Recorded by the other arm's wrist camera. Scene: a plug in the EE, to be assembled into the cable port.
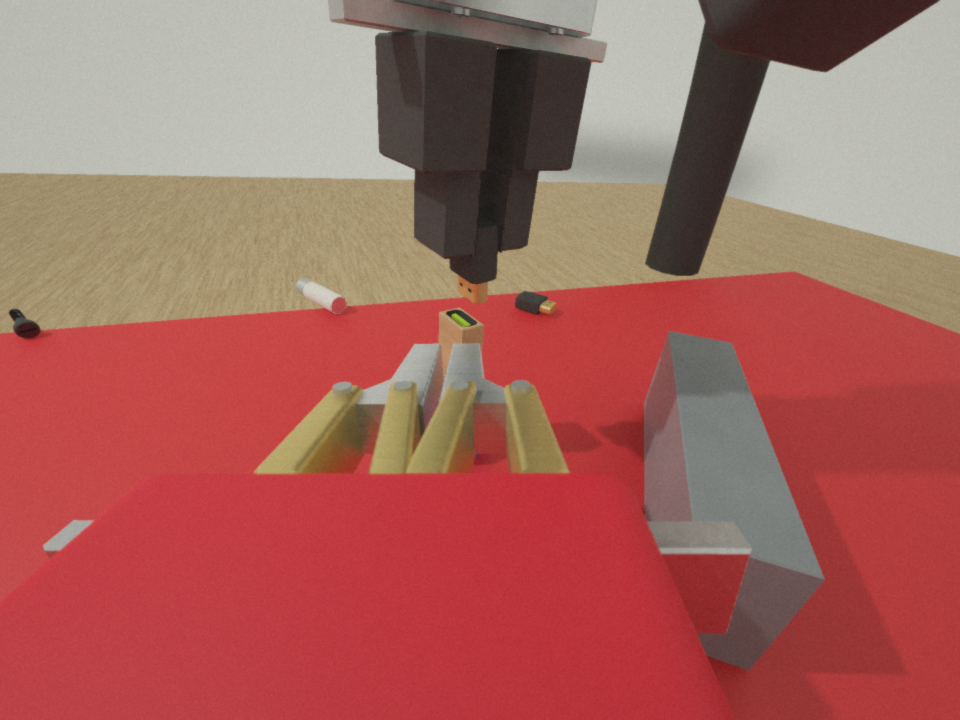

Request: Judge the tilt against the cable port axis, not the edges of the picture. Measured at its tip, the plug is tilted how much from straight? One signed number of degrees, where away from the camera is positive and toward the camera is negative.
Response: +3°
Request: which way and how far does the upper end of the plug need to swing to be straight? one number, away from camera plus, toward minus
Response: +3°
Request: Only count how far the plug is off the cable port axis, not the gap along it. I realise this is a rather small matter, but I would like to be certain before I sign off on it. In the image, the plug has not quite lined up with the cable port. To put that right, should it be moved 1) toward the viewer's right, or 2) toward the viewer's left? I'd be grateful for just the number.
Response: 2
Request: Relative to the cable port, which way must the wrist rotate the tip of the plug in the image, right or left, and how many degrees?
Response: Left, 3 degrees
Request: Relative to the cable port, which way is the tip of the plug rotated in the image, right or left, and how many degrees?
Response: Right, 3 degrees
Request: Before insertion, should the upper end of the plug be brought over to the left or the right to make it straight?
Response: right
